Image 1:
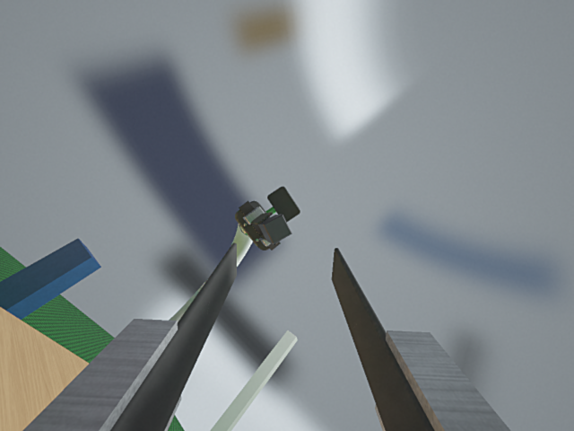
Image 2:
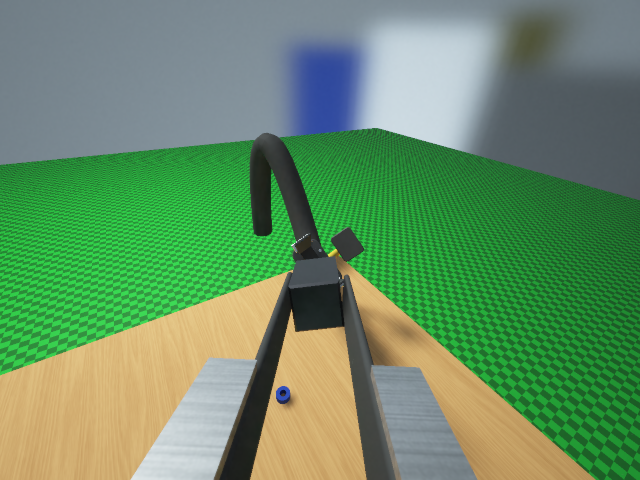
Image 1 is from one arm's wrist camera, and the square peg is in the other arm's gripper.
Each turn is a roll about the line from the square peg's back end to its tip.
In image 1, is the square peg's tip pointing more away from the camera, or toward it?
toward
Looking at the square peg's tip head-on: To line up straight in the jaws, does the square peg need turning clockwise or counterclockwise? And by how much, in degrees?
counterclockwise, 10°
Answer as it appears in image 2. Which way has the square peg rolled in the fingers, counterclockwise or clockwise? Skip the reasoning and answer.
counterclockwise
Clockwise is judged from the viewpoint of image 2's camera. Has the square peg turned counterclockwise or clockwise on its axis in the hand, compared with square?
counterclockwise
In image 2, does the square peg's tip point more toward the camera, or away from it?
away
